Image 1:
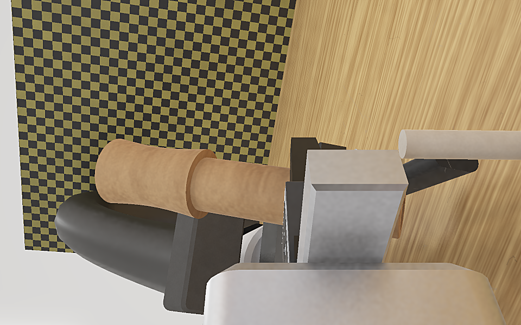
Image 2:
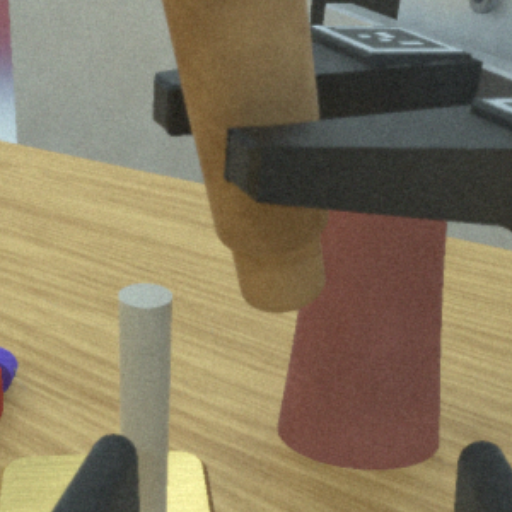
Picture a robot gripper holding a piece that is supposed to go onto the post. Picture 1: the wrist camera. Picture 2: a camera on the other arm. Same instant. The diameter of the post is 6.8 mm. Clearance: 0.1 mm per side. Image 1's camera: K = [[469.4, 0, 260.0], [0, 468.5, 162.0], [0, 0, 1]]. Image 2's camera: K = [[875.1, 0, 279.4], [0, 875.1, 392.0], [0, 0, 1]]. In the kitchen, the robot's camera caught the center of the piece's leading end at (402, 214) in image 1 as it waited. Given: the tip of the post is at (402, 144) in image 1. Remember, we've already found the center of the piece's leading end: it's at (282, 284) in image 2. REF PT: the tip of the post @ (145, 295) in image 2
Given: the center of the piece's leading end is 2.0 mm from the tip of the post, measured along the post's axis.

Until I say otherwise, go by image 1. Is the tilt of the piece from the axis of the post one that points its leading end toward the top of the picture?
No

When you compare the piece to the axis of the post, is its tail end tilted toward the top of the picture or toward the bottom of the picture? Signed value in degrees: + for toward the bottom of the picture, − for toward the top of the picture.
-7

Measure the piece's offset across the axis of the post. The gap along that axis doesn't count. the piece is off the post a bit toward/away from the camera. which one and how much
toward, 7 mm

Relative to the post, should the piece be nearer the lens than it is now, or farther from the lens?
Farther

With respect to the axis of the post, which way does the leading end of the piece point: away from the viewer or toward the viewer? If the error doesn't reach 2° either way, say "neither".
Toward

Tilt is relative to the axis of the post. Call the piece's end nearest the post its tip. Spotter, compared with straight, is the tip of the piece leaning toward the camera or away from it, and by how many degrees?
Toward the camera, 20°
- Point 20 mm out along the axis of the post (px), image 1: (317, 143)
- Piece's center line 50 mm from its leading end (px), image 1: (200, 183)
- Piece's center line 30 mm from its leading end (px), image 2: (246, 70)
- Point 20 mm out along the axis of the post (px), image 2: (146, 138)
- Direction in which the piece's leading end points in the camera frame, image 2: [0.13, 0.64, 0.76]
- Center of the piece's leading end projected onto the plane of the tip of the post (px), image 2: (281, 297)
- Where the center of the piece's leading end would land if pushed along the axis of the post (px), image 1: (411, 214)
